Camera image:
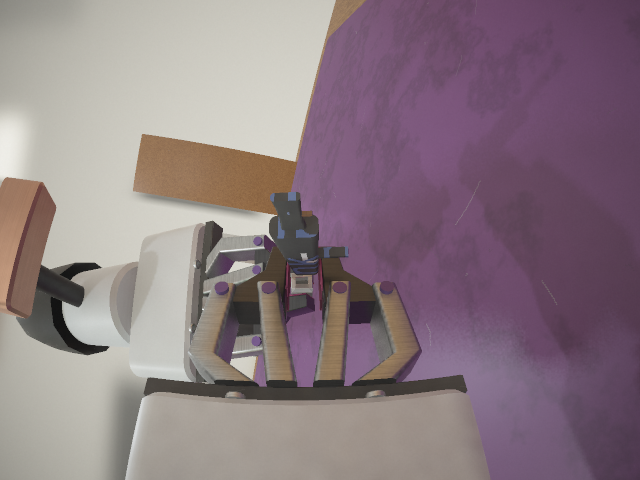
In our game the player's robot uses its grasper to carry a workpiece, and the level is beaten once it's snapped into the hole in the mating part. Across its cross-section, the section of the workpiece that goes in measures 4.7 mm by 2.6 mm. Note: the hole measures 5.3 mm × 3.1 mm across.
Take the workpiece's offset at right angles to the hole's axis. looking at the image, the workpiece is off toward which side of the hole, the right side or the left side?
the right side

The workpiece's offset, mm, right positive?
2.3 mm

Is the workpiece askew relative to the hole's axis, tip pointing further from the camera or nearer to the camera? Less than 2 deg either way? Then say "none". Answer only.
further

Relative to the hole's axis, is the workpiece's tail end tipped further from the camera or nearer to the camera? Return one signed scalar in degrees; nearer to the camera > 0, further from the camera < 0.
2.6

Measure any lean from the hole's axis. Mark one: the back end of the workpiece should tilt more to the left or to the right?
right

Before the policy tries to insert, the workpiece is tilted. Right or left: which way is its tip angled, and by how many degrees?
Right, 5.0 degrees

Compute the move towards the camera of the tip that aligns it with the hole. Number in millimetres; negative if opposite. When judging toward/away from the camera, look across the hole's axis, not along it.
0.3
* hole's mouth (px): (301, 280)
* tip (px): (307, 272)
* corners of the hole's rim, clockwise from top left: (295, 277), (307, 276), (308, 283), (295, 284)
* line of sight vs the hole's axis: 17.1 deg
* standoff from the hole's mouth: 9.5 mm
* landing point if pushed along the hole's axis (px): (307, 279)
